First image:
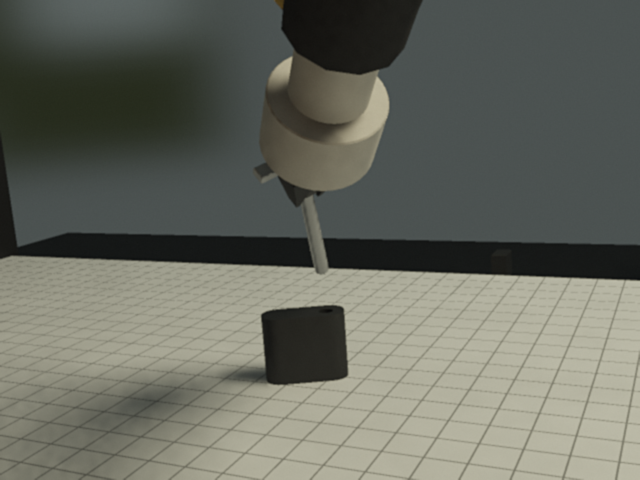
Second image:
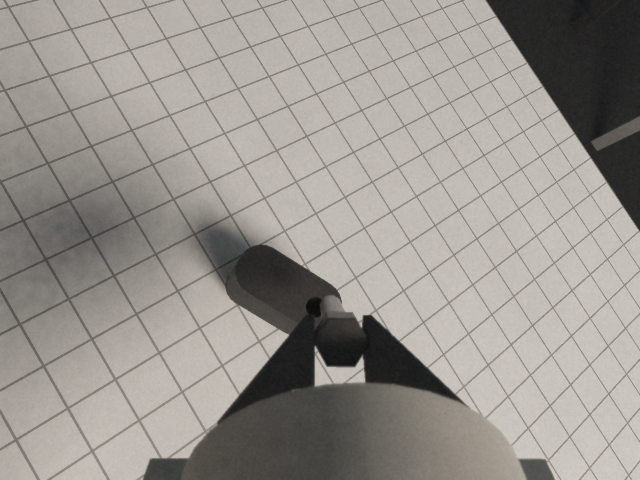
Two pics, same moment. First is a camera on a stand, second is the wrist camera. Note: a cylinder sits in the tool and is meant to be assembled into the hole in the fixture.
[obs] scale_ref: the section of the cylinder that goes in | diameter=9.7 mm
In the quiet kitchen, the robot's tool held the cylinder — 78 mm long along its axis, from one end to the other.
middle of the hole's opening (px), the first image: (325, 310)

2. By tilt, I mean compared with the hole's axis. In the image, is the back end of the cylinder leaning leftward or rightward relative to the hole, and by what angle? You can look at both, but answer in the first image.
Leftward, 6°

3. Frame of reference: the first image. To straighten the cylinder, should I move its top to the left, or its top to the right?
Top to the right
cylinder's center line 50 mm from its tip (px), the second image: (336, 325)
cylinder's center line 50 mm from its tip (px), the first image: (309, 211)
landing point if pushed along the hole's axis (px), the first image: (325, 312)

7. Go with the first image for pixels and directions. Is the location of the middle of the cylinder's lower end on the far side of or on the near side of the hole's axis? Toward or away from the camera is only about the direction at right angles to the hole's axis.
near side

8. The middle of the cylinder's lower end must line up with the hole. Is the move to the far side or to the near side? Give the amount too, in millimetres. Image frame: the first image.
far side, 3 mm
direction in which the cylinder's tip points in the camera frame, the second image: [-0.02, 0.01, 1.00]
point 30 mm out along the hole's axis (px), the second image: (334, 300)
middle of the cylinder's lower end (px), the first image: (322, 271)
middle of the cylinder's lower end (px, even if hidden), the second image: (330, 305)
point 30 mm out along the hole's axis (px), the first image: (322, 270)
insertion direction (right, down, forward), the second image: [-0.30, 0.24, 0.92]
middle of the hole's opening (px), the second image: (315, 307)
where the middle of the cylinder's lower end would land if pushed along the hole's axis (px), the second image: (312, 311)

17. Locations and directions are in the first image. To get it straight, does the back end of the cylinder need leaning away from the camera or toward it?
Away from the camera

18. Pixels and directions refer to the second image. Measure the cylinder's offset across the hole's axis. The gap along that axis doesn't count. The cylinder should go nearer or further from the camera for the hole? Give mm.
Further, 3 mm.
